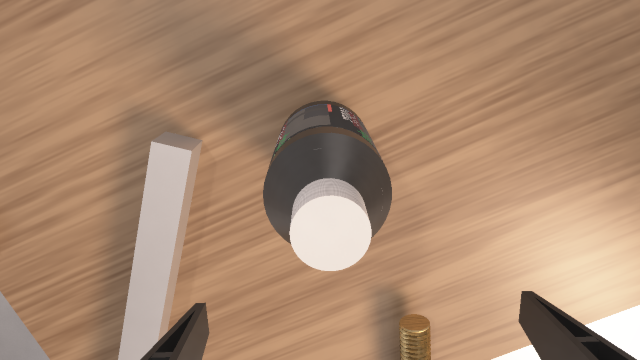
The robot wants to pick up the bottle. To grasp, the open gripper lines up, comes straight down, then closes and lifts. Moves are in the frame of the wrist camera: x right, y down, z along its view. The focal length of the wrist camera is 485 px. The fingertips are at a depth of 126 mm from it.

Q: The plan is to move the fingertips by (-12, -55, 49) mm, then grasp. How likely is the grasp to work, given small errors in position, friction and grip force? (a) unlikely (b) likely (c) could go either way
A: a

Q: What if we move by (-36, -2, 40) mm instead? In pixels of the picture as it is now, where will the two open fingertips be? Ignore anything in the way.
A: (128, 279) and (364, 270)

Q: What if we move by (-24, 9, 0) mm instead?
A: (114, 354) and (426, 343)
